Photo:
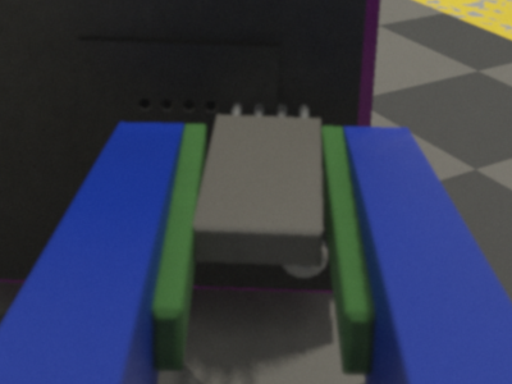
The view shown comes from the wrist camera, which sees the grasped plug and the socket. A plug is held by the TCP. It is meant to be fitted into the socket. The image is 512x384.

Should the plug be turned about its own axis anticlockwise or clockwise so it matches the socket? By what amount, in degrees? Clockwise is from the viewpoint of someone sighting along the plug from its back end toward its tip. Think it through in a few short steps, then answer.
Across its tip, its midline runs from [233, 106] to [307, 109]
Matched to the socket, that would run from [233, 105] to [307, 109]
So it's rolled about 1° anticlockwise
Answer: Clockwise, 1°
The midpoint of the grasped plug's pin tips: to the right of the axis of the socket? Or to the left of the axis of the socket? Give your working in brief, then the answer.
Tip at [270, 107], socket at [177, 105]
Gap along the axis ≈ 0.3 mm
Pushed straight in, it lands at [270, 106]
Its miss has a component of 92.5 px to the right
Scale that way ≈ 8.69 px/mm
Offset = 92.5 / 8.69 = 10.6 mm
Answer: Right
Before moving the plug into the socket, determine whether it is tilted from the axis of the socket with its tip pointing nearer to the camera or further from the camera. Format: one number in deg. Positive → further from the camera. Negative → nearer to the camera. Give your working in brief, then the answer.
If it were straight, the plug would be seen about 24° from end-on
It's seen about 23° from end-on
Its back end leans 24 - 23 = 1° nearer to the camera, so its tip points further from the camera
Answer: 1
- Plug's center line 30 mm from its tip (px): [257, 243]
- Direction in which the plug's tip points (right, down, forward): [0.06, -0.31, 0.95]
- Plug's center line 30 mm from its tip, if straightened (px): [273, 247]
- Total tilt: 3°
